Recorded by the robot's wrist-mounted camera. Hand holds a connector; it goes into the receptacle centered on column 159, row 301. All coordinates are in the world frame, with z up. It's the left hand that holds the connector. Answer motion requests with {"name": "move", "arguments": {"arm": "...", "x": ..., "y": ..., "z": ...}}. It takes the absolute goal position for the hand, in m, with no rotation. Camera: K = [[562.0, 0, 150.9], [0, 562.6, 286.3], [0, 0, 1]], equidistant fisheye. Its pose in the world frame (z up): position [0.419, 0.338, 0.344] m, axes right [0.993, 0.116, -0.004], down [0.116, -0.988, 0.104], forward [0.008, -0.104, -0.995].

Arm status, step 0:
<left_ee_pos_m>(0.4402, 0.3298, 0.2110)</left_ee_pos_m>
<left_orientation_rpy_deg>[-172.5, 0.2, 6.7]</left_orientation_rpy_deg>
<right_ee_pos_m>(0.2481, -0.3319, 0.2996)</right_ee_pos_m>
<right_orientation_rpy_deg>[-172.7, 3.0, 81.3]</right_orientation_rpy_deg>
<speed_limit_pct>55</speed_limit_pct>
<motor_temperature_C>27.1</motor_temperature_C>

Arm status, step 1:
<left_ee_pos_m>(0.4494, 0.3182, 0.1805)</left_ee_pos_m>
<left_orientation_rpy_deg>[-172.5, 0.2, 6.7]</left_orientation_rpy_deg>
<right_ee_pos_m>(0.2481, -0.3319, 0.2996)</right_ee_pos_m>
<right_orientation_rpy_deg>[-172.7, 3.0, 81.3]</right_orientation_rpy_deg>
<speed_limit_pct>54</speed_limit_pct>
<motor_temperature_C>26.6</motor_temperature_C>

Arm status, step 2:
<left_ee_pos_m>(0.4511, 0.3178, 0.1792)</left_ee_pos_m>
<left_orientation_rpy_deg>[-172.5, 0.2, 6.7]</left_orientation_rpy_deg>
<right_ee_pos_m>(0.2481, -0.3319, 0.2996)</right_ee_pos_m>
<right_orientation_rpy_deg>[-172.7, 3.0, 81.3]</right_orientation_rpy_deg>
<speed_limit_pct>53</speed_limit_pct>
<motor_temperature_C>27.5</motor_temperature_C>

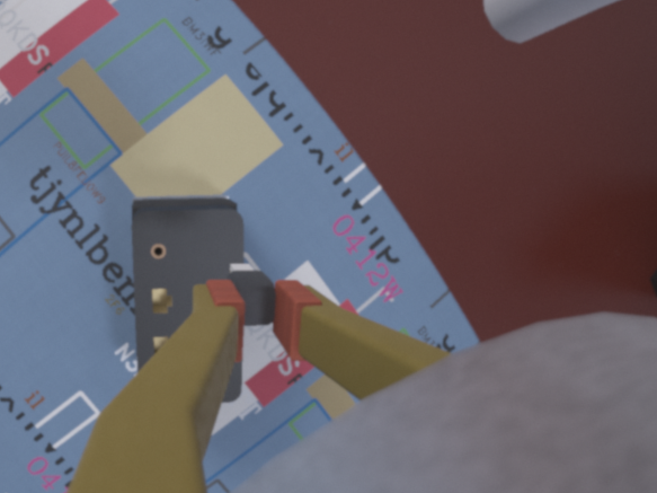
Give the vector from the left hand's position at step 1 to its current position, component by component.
(0.0017, -0.0004, -0.0013)

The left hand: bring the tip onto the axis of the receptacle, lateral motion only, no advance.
{"name": "move", "arguments": {"arm": "left", "x": 0.4284, "y": 0.2870, "z": 0.1756}}
